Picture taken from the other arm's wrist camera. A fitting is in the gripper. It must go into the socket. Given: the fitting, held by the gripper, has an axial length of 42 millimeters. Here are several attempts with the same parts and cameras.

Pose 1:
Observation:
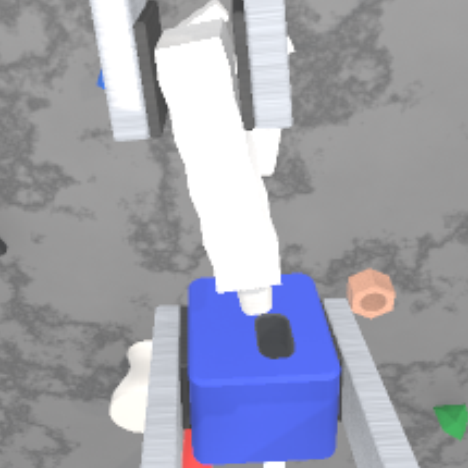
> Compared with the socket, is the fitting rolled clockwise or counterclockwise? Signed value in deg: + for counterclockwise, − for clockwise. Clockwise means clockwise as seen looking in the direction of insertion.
-6
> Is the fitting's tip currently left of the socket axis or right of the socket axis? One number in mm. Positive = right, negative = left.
-2.6
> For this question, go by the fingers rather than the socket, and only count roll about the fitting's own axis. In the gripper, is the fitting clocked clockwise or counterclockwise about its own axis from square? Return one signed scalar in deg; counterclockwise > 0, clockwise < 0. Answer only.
-2
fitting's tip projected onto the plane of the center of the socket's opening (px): [257, 340]
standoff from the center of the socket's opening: 8.4 mm

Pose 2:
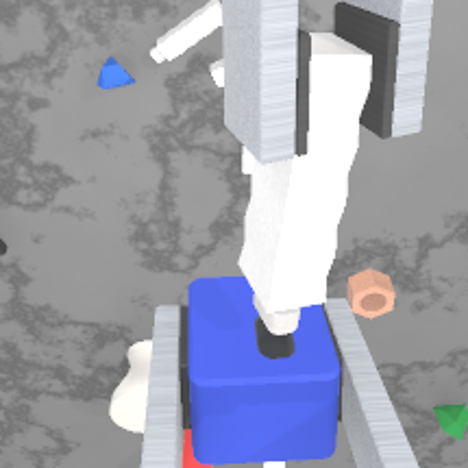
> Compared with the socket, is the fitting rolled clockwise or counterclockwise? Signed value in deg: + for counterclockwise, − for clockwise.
18
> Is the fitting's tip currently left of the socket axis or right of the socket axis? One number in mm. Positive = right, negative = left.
0.0
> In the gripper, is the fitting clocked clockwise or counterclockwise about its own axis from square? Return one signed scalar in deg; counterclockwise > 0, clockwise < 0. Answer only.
0
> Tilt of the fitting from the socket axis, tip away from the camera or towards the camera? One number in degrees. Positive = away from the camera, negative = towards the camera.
-1
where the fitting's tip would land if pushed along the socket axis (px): [274, 350]
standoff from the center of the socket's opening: 6.8 mm

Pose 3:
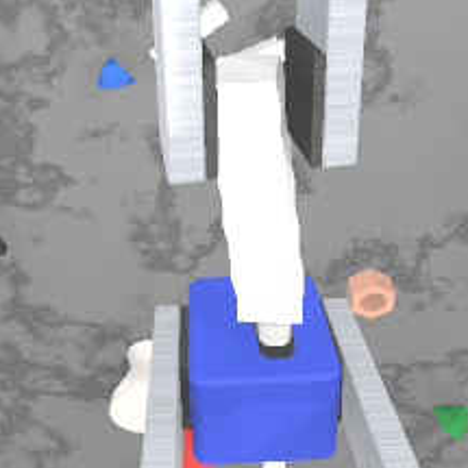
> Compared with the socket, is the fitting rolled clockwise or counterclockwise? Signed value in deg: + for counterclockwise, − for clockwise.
-12
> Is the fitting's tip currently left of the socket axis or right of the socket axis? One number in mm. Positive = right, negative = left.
0.2
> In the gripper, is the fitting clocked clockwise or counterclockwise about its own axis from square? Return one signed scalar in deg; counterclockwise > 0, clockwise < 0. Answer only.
-19
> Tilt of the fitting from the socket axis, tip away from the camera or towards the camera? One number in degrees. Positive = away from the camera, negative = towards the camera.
3
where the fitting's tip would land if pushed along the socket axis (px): [275, 345]
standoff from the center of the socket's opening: 3.9 mm

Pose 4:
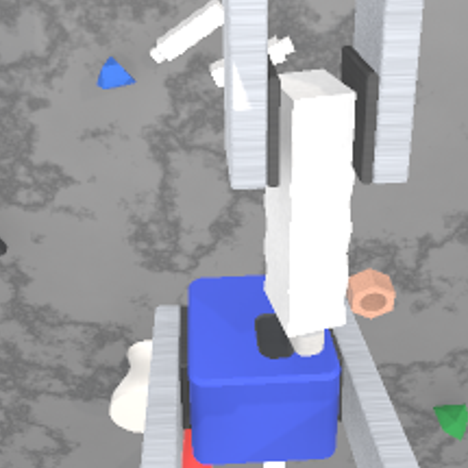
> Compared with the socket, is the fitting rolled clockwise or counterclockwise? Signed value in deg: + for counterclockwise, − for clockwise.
12
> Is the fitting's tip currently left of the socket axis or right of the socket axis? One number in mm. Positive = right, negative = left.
4.3
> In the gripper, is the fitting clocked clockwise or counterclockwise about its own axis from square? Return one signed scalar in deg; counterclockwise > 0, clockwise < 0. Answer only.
12
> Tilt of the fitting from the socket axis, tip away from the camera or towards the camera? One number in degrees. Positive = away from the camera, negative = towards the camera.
0
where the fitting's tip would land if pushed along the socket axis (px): [302, 336]
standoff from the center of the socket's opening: 0.1 mm

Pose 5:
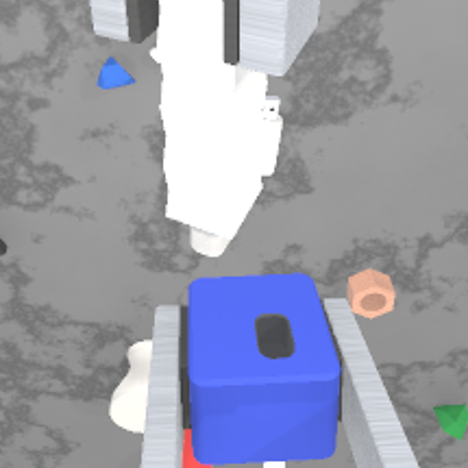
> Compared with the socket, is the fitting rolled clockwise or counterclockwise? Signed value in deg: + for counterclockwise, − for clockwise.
-28
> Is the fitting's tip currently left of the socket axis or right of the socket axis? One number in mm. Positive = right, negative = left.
-8.4
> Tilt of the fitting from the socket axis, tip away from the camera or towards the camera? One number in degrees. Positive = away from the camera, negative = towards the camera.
9
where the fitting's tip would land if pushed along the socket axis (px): [219, 367]
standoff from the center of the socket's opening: 22.9 mm

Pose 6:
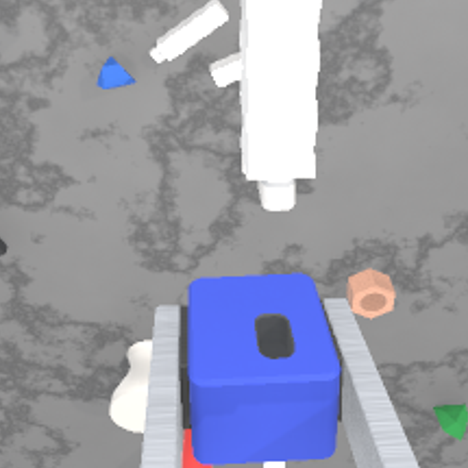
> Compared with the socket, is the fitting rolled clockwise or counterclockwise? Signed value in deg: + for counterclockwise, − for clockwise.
0
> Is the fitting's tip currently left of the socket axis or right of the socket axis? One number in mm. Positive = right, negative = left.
0.0
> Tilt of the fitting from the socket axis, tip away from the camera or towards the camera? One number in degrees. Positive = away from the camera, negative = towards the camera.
0
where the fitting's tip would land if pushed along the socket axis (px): [274, 334]
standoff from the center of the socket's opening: 25.0 mm

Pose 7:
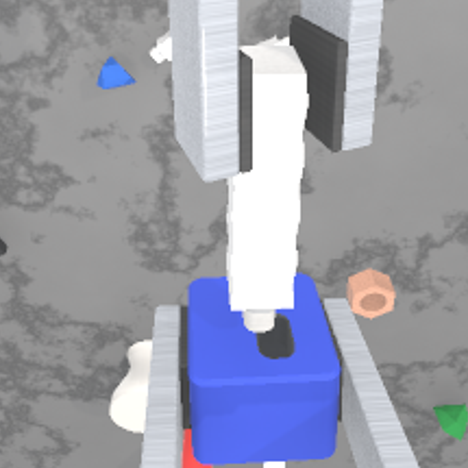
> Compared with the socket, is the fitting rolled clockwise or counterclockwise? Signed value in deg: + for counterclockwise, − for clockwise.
0
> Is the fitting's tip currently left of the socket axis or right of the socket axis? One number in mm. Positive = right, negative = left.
-2.6
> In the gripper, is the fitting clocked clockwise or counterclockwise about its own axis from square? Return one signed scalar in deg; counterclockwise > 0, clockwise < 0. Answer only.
-18
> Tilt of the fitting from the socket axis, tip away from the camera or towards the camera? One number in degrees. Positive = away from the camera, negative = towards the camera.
4
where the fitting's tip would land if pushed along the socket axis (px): [257, 335]
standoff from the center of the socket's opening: 4.6 mm

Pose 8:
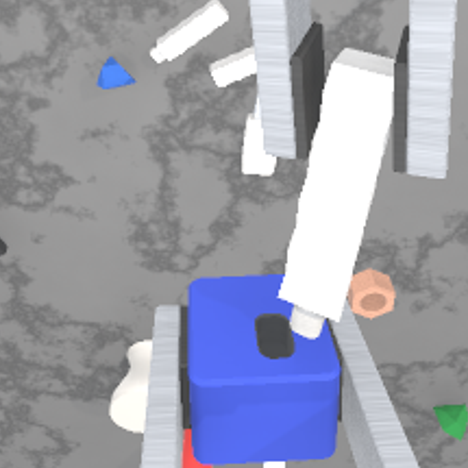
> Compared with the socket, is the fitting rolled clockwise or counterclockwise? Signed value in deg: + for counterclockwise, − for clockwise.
-25
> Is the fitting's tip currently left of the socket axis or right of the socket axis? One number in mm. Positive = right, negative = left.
5.1
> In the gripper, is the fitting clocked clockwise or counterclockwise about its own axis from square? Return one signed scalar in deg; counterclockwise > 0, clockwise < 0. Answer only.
1
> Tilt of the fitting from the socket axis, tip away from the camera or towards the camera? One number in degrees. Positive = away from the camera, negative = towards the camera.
-3
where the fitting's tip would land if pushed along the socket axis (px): [307, 336]
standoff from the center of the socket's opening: 3.3 mm
